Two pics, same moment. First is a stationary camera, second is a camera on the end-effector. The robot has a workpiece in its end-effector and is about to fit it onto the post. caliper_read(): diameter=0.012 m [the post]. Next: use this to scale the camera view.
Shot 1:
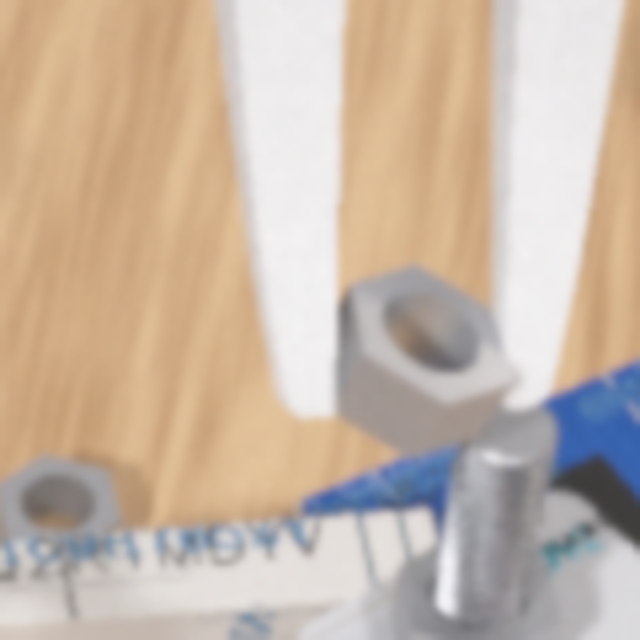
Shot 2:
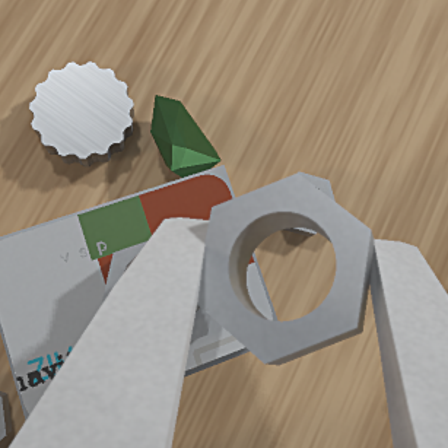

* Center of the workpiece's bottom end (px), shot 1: (394, 390)
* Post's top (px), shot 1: (510, 426)
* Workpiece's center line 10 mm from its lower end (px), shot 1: (430, 334)
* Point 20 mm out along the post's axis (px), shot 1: (531, 308)
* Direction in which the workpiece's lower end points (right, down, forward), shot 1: [-0.34, 0.56, 0.76]
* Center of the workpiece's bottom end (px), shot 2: (294, 276)
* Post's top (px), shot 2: (163, 287)
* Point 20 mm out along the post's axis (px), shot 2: (165, 280)
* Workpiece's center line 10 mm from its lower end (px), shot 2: (282, 265)
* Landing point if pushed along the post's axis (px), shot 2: (280, 280)
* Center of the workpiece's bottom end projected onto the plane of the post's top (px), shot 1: (384, 457)

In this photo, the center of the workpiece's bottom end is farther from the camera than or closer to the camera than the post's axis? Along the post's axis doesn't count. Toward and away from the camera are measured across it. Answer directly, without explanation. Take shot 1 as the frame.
Closer

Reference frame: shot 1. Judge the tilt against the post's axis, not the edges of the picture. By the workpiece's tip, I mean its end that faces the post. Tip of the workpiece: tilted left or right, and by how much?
Left by 19°

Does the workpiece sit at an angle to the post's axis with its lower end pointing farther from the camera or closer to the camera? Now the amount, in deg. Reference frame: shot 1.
Closer, 5°

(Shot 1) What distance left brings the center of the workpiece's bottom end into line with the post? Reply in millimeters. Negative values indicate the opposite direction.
-14.3

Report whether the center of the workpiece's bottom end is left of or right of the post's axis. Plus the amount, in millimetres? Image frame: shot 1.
Left, 14.3 mm
